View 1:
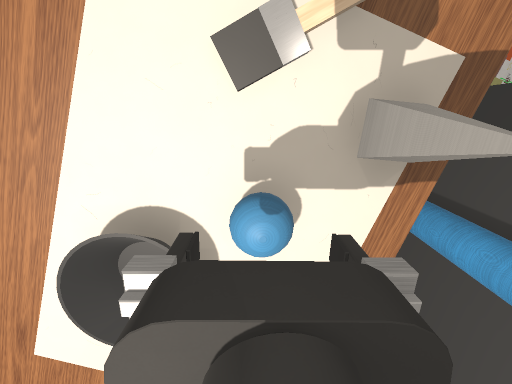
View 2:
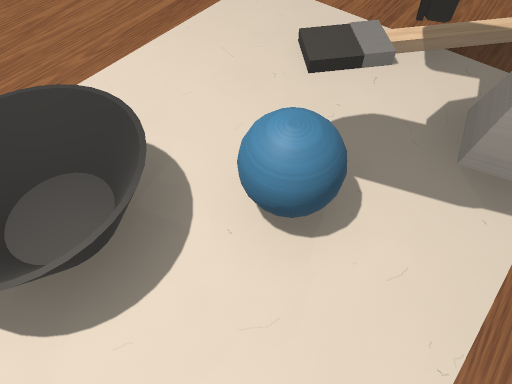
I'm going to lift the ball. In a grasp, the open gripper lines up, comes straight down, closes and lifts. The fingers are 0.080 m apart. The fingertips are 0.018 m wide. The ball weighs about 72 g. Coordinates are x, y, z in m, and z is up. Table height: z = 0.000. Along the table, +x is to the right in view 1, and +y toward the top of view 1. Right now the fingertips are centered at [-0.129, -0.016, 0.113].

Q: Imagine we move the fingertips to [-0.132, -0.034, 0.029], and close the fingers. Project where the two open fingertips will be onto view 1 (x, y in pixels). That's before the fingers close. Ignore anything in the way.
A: [215, 217] and [299, 219]

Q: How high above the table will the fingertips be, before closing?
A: 0.029 m

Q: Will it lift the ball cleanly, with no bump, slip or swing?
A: Yes

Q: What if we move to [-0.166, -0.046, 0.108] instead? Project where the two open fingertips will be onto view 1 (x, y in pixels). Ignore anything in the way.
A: [147, 282] and [268, 283]

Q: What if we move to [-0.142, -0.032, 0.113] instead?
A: [179, 267] and [307, 268]
